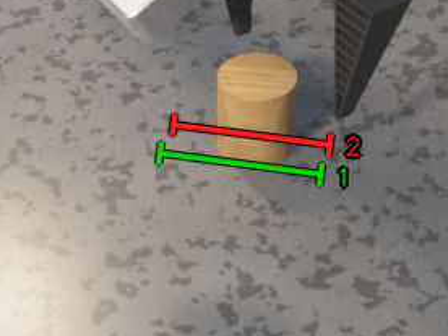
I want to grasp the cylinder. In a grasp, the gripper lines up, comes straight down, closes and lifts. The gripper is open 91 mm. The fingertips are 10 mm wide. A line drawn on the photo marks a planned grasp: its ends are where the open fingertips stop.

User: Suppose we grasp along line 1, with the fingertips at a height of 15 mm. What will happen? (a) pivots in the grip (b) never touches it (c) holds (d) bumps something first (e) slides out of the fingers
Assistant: b
